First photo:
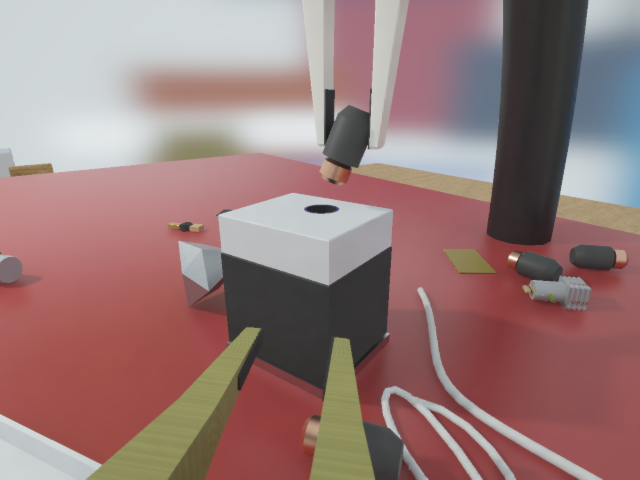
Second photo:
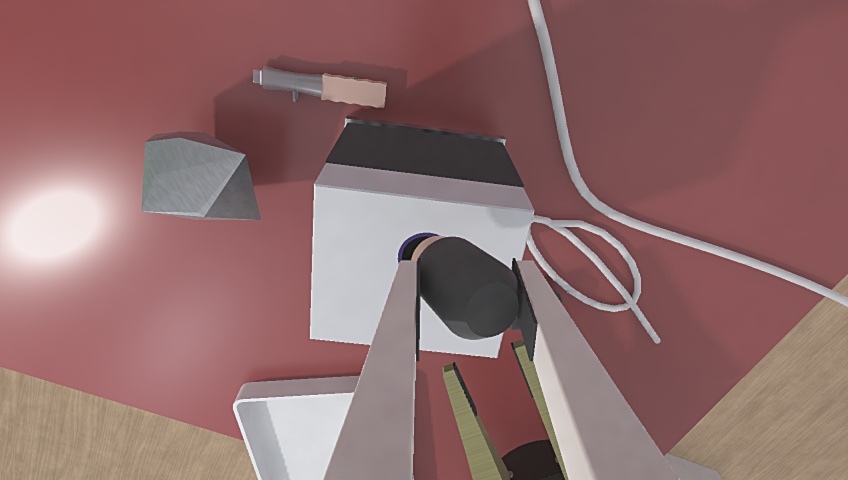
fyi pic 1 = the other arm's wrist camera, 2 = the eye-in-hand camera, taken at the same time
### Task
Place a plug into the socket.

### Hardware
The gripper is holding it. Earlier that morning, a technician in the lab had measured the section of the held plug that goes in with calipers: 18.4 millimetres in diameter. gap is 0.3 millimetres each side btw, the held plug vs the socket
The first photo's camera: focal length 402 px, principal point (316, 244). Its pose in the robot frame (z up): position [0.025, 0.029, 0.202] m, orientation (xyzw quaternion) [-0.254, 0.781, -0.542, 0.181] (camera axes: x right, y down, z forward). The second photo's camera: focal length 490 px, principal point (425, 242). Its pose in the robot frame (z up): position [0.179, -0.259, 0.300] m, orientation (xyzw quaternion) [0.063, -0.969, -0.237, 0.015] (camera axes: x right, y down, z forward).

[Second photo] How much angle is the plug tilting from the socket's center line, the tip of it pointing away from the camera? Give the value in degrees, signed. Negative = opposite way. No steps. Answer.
11
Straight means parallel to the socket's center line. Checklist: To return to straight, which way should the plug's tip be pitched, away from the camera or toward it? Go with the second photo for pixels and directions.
The tip should be pitched 11° toward the camera.
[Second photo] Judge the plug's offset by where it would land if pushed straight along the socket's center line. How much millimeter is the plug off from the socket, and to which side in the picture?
2.8 mm to the right
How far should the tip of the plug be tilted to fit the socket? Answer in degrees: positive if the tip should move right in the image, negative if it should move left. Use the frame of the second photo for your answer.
+19°
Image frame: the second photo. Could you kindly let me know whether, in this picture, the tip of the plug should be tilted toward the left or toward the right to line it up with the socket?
The tip should be tilted toward the right.
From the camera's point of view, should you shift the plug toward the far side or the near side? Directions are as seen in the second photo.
The far side
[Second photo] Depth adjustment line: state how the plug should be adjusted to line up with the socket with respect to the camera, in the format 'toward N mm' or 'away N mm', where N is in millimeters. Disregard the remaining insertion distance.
away 8.5 mm
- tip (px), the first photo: (331, 181)
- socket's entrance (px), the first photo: (321, 208)
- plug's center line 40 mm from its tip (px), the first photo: (357, 118)
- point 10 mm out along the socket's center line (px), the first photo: (321, 193)
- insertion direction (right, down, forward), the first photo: [0.01, 0.94, 0.35]
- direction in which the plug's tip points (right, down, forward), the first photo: [-0.37, 0.87, 0.32]
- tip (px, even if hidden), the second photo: (433, 259)
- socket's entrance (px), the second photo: (426, 258)
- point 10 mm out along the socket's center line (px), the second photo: (426, 271)
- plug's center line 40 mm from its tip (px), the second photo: (483, 302)
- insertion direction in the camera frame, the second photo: [0.00, -0.46, 0.89]
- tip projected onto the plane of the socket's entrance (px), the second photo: (433, 238)
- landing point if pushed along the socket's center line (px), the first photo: (331, 206)
